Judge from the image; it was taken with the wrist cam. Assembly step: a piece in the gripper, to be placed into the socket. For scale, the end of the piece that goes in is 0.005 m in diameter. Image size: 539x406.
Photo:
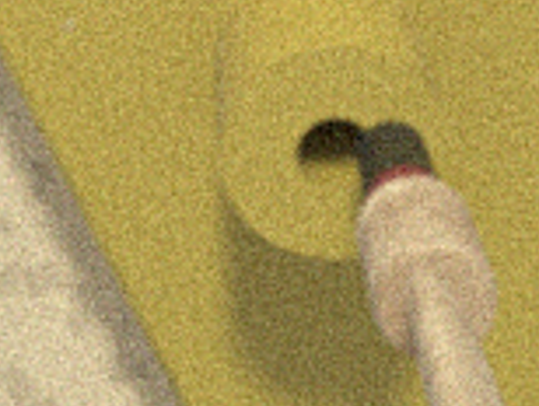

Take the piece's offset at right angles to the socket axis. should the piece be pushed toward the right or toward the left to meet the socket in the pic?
toward the left
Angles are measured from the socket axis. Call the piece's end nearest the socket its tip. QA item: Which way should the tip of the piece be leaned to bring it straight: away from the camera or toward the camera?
The tip should be leaned 5° toward the camera.
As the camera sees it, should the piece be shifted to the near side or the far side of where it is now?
the far side
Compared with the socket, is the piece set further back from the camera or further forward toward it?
Further forward
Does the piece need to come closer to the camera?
No.
